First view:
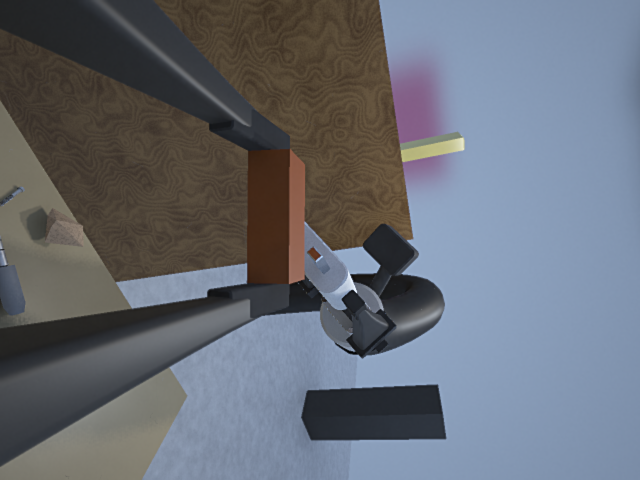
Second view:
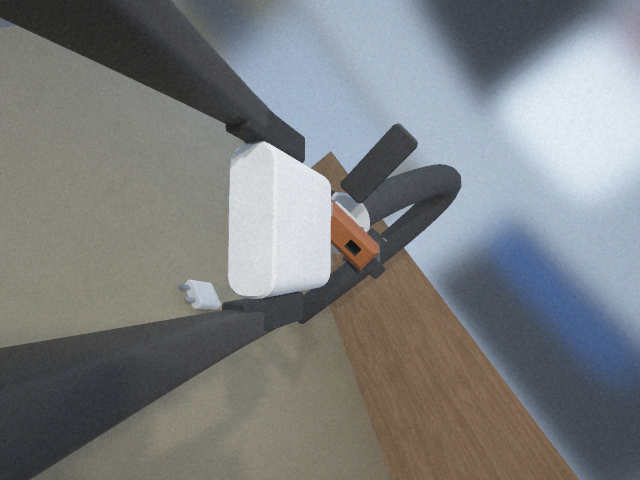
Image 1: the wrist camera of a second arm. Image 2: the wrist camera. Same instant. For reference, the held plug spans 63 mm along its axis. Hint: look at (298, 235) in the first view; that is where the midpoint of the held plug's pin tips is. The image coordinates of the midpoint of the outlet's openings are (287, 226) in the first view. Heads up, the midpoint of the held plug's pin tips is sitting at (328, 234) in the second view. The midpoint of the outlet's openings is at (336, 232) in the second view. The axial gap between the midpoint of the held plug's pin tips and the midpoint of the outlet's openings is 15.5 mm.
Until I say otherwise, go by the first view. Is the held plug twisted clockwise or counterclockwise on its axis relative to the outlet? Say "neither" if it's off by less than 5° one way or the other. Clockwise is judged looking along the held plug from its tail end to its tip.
clockwise
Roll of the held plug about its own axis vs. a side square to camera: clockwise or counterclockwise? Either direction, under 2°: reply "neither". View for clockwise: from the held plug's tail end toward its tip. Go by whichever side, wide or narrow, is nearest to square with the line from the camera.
clockwise
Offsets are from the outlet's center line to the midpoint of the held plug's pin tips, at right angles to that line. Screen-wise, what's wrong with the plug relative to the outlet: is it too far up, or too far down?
It's too far down on the screen.
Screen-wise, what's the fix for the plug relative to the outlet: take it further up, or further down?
Take it further up on the screen.
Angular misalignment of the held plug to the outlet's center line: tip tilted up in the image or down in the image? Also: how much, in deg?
up, 19°
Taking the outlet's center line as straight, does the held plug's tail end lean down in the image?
yes
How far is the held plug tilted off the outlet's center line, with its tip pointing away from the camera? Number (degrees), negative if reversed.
5
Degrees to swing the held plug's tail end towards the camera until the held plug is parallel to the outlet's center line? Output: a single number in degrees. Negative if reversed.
-5
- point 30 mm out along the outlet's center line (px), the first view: (306, 231)
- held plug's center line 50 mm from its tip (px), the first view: (320, 269)
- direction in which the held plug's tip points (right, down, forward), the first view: [-0.18, -0.35, -0.92]
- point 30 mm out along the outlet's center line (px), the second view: (328, 244)
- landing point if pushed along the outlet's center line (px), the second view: (332, 228)
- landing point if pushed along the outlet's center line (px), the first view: (287, 233)
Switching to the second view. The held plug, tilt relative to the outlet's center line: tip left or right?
right
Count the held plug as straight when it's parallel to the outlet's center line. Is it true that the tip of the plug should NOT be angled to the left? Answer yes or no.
no
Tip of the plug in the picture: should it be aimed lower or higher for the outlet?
higher
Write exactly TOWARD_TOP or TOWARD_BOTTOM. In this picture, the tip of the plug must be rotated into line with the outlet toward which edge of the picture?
TOWARD_TOP
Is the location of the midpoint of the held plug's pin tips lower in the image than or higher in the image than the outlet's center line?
higher
